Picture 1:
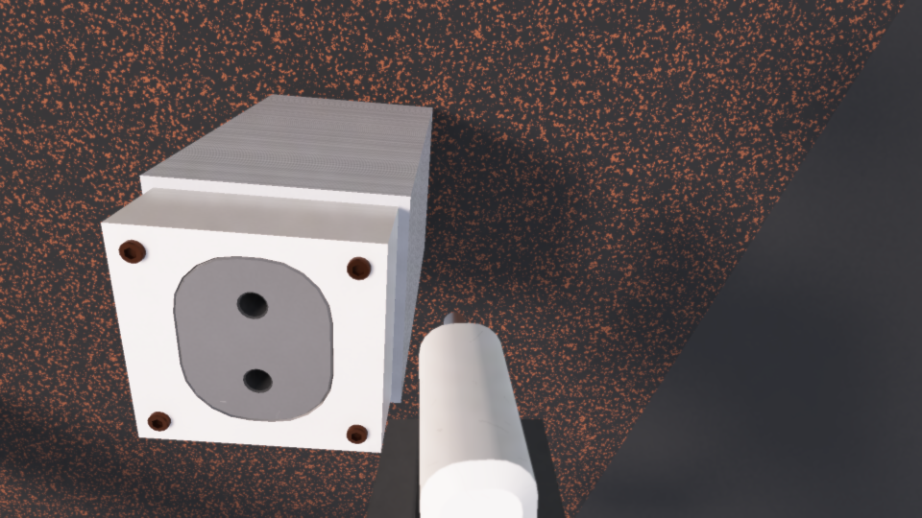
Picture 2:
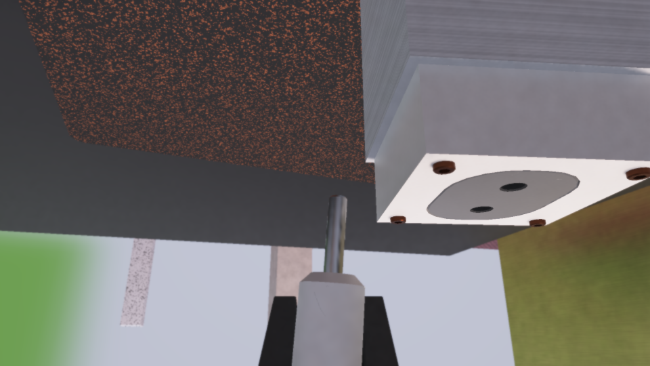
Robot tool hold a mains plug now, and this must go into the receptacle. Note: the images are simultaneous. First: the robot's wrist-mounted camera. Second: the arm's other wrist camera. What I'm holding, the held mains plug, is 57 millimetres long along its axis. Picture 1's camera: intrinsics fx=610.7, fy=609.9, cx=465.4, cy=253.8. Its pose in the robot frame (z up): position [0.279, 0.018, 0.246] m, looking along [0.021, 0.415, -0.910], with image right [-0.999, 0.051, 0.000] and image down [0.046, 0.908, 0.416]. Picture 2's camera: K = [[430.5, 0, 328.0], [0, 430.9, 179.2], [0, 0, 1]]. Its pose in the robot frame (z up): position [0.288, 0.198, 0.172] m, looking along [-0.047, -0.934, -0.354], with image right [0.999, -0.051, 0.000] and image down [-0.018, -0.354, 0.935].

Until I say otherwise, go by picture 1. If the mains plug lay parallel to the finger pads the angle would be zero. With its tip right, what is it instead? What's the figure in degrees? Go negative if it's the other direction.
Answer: -4
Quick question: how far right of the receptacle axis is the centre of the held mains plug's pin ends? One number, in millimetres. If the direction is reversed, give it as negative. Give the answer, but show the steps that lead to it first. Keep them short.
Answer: Tip at (454, 360), receptacle at (255, 344)
Gap along the axis ≈ 2.8 mm
Pushed straight in, it lands at (454, 353)
Its miss has a component of 194.0 px right
Scale that way ≈ 4.72 px/mm
Offset = 194.0 / 4.72 = 41.1 mm
Answer: 41.1
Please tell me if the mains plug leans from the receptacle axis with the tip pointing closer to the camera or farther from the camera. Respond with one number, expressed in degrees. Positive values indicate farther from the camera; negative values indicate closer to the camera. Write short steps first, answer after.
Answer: Tip at (454, 360)
30 mm back along its center line: (464, 457)
If it were straight, that would be at (451, 464)
The difference has a component of 10.0 px closer to the camera
At about 4.79 px/mm, that's 10.0 / 4.79 = 2.1 mm
Its rear end leans asin(2.1 / 30) = 4° that way, so its tip points farther from the camera
Answer: 4
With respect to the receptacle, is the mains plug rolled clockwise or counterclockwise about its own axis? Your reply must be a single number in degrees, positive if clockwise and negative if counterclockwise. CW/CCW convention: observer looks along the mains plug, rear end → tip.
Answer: -5
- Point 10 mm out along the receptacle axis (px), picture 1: (239, 372)
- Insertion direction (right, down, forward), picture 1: [0.00, -0.42, 0.91]
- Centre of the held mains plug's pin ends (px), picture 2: (337, 206)
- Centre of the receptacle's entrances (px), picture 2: (496, 199)
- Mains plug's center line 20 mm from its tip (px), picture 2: (332, 285)
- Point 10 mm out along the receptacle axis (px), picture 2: (501, 236)
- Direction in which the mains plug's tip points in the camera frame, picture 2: [0.07, -0.95, 0.31]
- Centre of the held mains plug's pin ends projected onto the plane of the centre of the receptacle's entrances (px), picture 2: (337, 196)
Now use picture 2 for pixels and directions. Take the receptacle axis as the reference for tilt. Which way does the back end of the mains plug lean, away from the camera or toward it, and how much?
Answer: Away from the camera, 2 degrees.
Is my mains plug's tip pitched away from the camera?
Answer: No.
